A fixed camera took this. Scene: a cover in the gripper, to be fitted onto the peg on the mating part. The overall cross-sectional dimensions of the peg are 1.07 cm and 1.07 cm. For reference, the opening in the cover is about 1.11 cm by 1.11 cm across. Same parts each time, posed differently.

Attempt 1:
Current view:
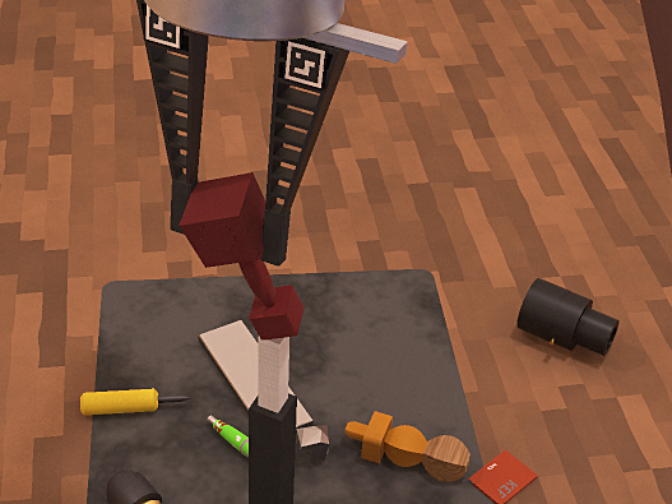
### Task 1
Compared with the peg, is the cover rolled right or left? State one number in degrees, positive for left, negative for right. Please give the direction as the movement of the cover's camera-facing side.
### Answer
-15
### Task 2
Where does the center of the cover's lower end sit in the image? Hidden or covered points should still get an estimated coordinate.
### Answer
[282, 323]
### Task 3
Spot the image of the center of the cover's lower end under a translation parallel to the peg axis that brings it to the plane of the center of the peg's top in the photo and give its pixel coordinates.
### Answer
[282, 332]
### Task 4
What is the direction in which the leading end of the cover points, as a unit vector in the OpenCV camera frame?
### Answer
[0.34, 0.74, 0.58]
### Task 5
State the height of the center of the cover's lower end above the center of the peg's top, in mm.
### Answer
5.8 mm

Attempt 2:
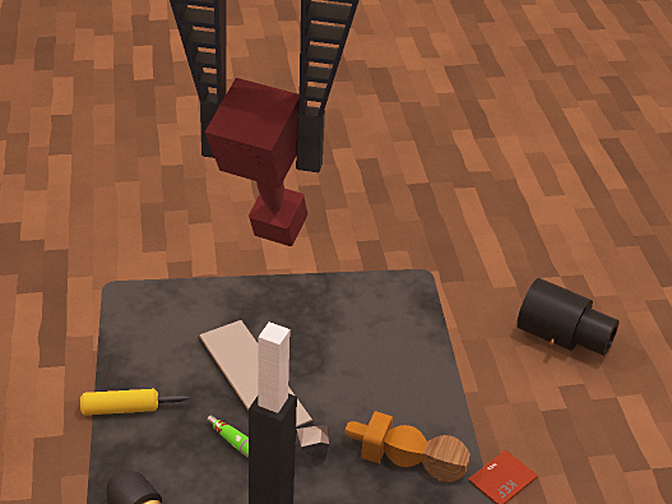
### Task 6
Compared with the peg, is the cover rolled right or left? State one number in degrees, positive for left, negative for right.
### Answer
-1
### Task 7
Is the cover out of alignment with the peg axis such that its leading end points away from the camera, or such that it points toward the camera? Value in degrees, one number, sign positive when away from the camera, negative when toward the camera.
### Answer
18
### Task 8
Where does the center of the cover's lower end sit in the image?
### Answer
[281, 224]
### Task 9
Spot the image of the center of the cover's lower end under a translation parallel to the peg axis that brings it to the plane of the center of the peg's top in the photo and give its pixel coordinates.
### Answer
[278, 326]
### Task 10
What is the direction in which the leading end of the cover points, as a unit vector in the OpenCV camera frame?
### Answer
[0.10, 0.56, 0.82]
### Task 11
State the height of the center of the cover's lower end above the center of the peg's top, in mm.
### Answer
60.6 mm

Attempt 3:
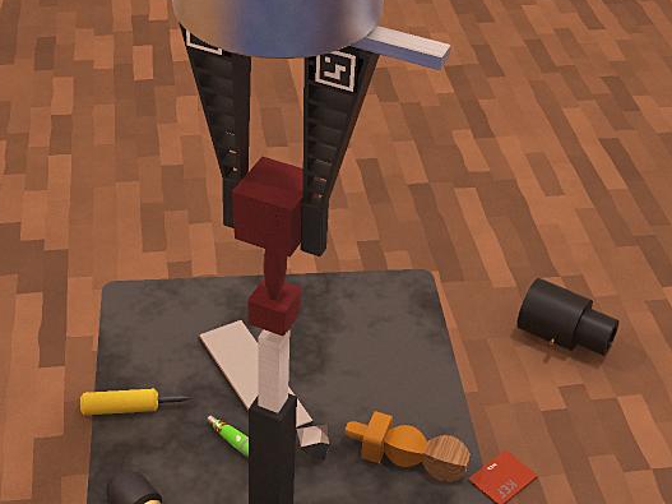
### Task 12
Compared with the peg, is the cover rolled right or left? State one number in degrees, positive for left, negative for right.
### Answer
0
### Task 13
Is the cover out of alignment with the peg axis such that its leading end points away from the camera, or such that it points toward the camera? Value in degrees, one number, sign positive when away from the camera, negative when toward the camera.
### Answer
0
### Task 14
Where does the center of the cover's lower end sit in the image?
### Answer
[274, 317]
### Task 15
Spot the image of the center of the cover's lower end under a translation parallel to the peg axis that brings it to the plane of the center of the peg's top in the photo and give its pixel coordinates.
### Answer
[274, 333]
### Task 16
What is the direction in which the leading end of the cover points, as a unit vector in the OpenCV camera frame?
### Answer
[-0.04, 0.79, 0.62]
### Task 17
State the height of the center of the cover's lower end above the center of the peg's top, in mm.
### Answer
9.7 mm

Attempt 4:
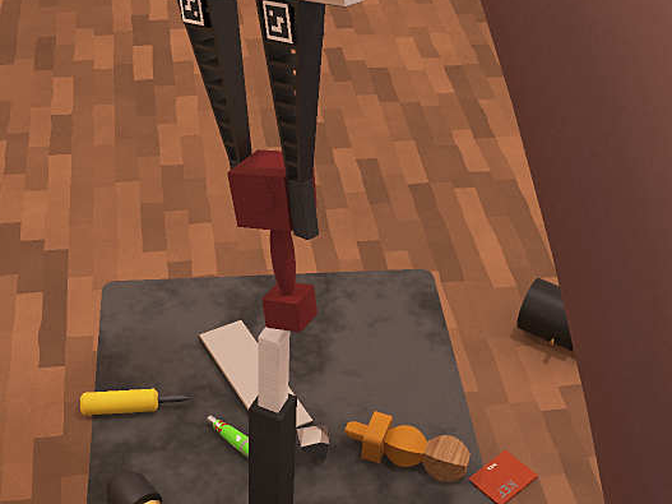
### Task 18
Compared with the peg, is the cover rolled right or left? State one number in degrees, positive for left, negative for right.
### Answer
0
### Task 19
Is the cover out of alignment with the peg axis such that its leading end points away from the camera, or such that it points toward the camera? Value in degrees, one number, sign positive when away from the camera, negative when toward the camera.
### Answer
-16
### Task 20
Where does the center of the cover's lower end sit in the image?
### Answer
[291, 320]
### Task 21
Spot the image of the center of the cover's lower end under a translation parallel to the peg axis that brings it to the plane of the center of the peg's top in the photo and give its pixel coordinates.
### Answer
[291, 333]
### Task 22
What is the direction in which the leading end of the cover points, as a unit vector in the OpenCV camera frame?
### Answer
[0.11, 0.92, 0.38]
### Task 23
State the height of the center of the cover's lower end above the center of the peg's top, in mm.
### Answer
8.2 mm

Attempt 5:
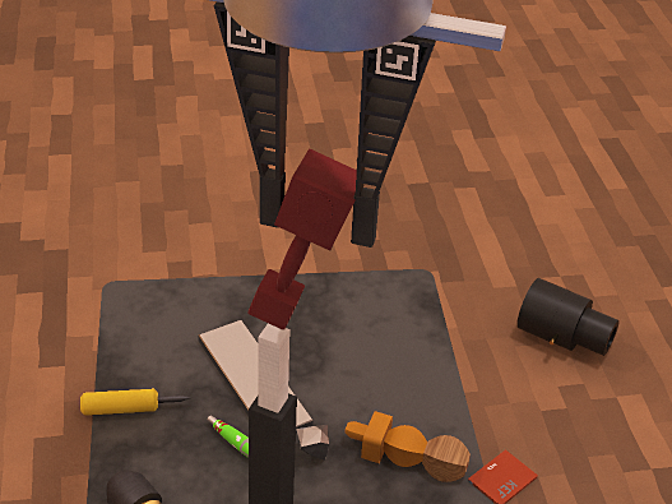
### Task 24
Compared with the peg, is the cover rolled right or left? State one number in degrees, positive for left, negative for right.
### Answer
-9
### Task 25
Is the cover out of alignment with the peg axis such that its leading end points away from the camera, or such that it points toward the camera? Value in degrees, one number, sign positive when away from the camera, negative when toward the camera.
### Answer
-4
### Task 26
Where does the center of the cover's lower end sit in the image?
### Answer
[271, 311]
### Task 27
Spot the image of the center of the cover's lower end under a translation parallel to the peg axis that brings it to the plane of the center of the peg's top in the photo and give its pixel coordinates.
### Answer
[270, 332]
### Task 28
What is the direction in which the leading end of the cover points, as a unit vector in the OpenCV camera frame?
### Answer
[-0.35, 0.78, 0.52]
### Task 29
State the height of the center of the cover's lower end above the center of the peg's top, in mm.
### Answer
13.4 mm

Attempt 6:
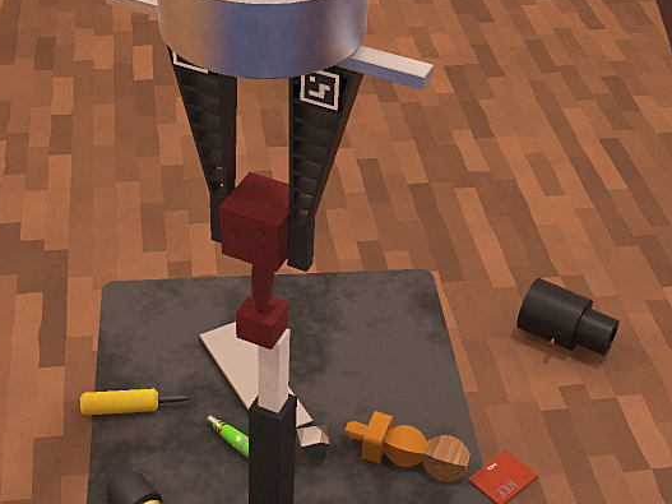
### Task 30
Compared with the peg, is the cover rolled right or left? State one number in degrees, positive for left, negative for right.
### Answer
0
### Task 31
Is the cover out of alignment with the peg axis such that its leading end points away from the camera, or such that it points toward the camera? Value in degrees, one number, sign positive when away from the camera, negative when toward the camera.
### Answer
0
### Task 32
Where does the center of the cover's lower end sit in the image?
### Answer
[262, 331]
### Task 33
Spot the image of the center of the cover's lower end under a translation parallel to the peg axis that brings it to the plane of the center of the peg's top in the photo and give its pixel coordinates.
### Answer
[262, 333]
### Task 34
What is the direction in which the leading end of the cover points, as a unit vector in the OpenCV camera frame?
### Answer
[-0.04, 0.79, 0.62]
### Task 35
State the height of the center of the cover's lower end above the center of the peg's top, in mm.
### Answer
1.7 mm

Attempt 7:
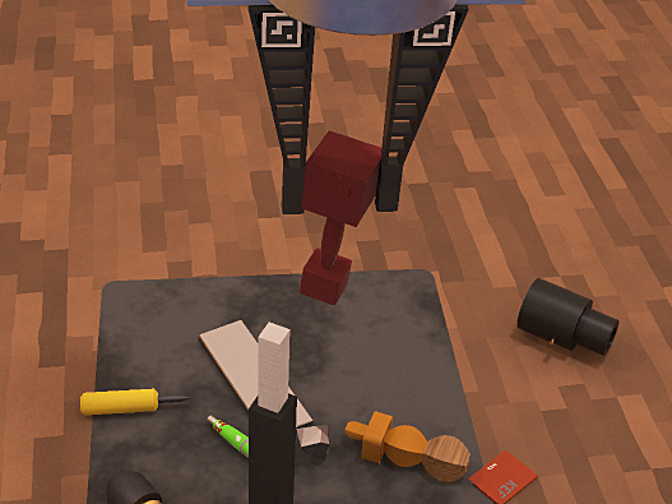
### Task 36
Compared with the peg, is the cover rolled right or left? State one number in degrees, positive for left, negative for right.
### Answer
-4
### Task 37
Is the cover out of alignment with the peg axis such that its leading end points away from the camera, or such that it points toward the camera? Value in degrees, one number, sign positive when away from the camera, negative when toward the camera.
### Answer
-1
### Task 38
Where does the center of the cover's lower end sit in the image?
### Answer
[323, 288]
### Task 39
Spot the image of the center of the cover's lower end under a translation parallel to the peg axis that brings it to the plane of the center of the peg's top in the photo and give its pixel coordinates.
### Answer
[322, 300]
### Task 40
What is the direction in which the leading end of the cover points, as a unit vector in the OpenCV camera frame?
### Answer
[-0.13, 0.79, 0.60]
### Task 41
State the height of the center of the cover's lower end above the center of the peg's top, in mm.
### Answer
7.5 mm

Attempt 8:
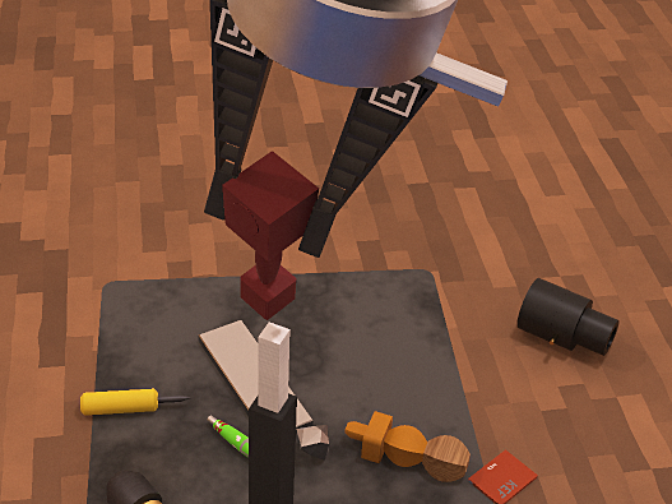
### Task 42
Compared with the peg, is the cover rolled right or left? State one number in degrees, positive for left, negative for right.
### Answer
20
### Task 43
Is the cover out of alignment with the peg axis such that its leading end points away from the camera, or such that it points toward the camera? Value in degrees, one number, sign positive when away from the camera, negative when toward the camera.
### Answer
12
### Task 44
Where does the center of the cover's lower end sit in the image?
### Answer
[267, 297]
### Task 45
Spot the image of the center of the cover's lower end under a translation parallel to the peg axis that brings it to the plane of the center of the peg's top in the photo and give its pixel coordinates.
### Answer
[267, 327]
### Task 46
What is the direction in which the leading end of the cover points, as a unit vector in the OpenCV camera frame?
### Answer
[-0.05, 0.64, 0.77]
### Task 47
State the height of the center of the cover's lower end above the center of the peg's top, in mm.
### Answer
18.7 mm
